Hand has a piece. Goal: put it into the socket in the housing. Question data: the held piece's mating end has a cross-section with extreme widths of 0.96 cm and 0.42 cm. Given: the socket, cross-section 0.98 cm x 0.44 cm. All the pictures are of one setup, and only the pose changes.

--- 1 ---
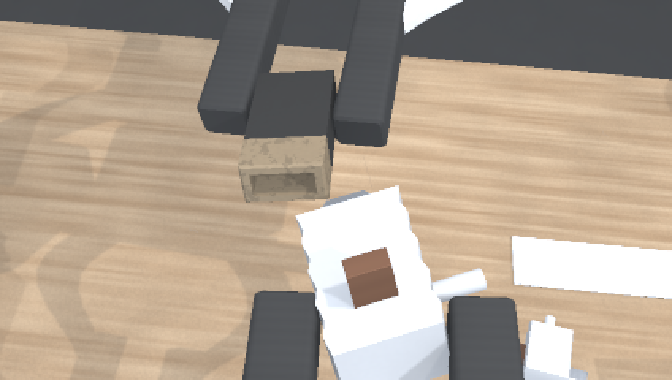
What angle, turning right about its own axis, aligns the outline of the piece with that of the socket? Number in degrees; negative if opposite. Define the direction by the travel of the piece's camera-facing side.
5
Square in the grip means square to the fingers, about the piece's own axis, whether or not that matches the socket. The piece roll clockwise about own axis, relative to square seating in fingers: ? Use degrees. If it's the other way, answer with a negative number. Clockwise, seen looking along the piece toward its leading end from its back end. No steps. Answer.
-10
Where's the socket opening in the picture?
(283, 184)
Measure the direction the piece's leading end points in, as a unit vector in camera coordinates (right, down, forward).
[-0.21, -0.54, 0.82]

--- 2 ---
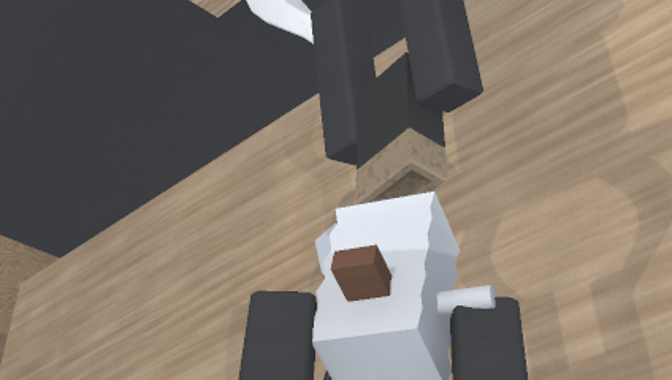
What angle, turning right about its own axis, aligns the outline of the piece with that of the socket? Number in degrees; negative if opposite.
-30
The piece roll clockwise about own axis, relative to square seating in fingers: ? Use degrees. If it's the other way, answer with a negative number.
-20
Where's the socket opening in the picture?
(401, 192)
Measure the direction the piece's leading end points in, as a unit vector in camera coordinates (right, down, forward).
[0.15, -0.52, 0.84]

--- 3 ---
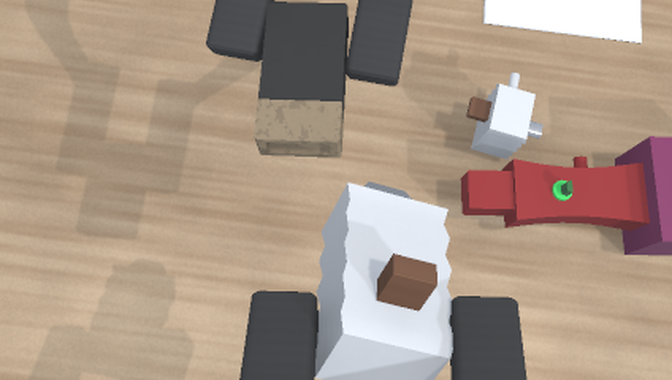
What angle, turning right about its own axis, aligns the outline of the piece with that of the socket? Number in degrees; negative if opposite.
-20
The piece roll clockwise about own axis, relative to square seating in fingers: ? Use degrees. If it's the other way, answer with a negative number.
20
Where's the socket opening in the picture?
(298, 148)
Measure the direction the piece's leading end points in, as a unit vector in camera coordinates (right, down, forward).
[0.04, -0.61, 0.79]

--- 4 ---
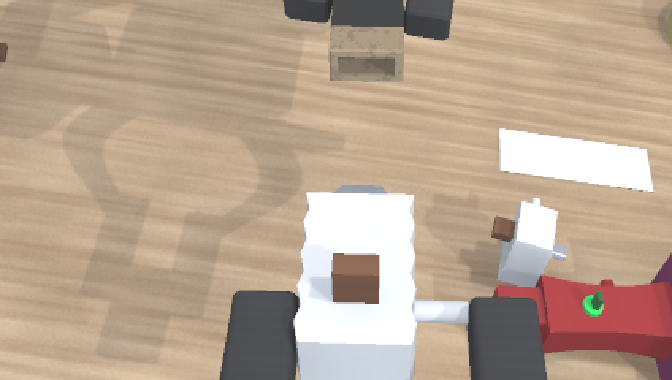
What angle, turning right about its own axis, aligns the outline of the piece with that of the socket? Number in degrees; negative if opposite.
0
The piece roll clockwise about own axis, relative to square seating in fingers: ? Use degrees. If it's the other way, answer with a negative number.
0
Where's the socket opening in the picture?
(366, 66)
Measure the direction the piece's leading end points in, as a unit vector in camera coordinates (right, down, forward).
[0.04, -0.61, 0.79]

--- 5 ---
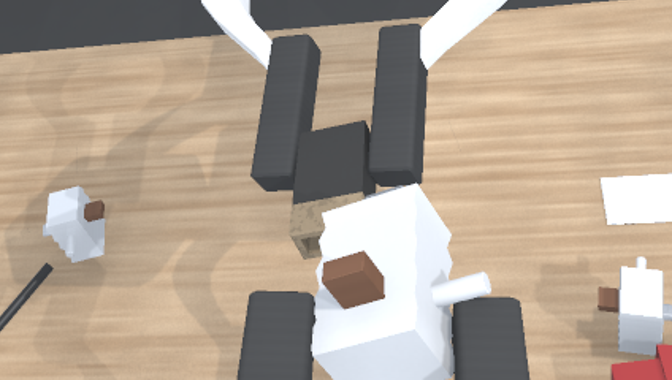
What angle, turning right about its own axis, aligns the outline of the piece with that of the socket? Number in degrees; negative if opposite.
9
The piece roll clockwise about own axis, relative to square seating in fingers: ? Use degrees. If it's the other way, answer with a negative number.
-27
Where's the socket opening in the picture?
(331, 242)
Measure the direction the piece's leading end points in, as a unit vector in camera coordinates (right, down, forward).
[0.06, -0.58, 0.82]

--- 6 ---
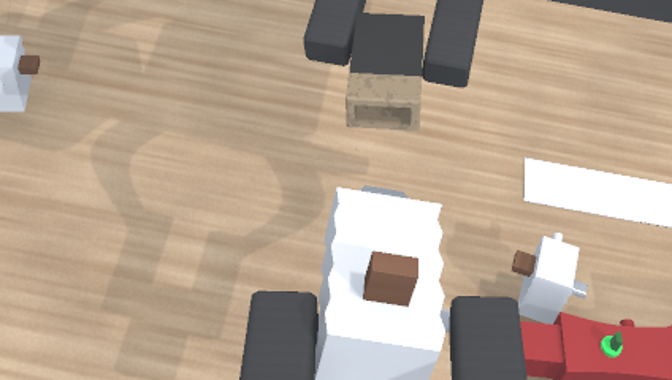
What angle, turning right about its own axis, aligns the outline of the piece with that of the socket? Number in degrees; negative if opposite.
-10
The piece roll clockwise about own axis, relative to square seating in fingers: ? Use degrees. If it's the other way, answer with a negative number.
11
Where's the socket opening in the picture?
(382, 115)
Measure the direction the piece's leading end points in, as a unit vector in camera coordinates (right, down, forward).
[0.06, -0.59, 0.80]

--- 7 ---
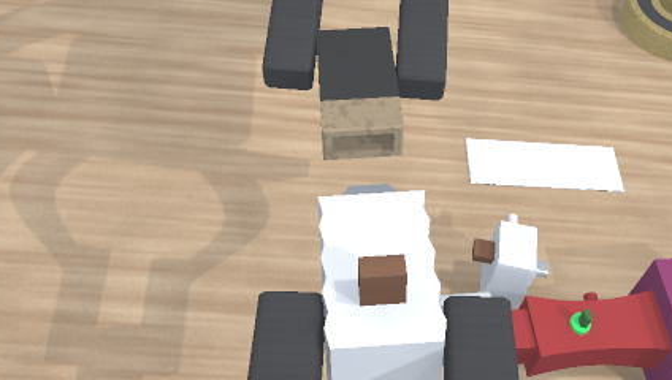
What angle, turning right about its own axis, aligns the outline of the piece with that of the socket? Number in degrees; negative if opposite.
0
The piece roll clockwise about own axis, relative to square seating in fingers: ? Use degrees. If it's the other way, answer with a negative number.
0
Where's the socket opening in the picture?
(363, 144)
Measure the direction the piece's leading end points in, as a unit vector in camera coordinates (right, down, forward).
[-0.06, -0.62, 0.78]

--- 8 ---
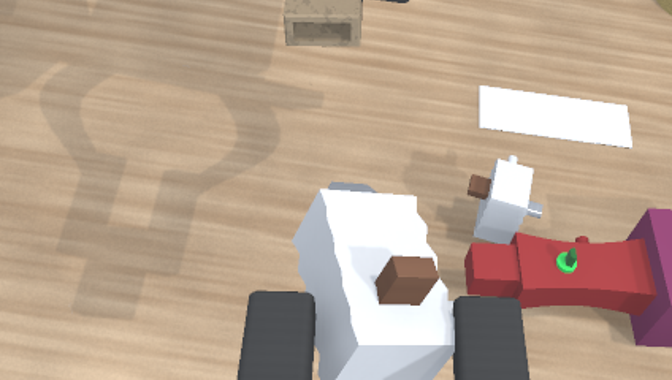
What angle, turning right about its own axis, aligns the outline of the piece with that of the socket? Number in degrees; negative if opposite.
-23
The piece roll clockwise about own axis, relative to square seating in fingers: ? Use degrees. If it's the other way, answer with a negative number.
23
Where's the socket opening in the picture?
(322, 32)
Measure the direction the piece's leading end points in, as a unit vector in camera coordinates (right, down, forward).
[-0.21, -0.65, 0.74]
